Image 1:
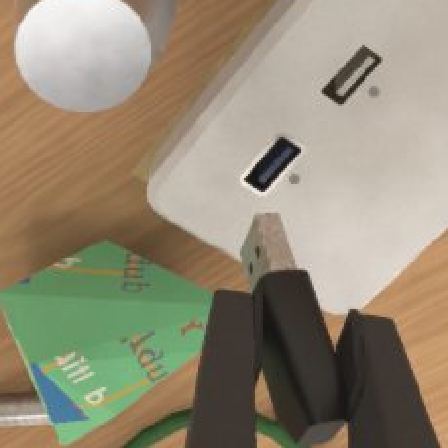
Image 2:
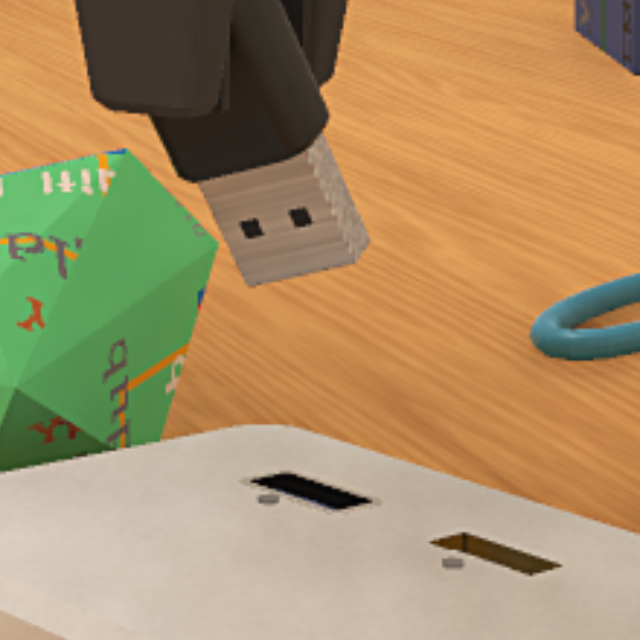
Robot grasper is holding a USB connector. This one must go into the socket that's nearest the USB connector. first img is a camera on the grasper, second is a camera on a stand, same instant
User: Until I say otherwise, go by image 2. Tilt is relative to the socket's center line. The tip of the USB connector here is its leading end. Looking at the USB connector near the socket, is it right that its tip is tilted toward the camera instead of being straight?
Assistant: No
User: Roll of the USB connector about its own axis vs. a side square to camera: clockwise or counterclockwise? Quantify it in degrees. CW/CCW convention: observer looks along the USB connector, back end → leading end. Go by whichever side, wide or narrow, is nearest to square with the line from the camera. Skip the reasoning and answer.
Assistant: Clockwise, 31°
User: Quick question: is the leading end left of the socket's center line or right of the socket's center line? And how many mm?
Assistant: Left, 0.5 mm
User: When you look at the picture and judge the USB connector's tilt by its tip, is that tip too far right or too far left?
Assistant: The tip is too far right.
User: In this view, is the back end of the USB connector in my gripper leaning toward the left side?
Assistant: Yes
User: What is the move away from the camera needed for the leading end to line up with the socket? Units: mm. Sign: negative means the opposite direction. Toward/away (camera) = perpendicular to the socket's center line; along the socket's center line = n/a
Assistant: -2.4
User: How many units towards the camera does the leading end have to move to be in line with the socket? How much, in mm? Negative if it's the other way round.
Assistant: 2.4
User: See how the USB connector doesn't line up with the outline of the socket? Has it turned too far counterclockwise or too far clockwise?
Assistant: counterclockwise
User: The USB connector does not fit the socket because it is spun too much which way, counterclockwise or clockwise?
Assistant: counterclockwise
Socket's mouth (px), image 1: (272, 164)
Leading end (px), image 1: (258, 232)
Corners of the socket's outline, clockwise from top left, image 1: (281, 135), (302, 149), (263, 193), (242, 180)
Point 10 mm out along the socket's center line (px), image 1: (271, 192)
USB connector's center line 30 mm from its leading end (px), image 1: (305, 384)
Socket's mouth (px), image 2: (310, 491)
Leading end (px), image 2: (309, 265)
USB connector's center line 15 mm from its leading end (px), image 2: (242, 120)
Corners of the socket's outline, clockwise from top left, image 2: (246, 481), (286, 472), (375, 501), (335, 511)
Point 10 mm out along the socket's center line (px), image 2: (312, 389)
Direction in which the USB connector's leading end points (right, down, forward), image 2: [0.35, 0.78, 0.53]
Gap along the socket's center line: 21.4 mm
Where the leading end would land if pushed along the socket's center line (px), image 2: (305, 484)
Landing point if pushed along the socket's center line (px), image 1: (260, 169)
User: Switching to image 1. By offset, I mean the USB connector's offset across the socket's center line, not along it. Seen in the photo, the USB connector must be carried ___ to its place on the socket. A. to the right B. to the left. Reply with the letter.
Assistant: A
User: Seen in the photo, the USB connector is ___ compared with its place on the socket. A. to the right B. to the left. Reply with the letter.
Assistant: B
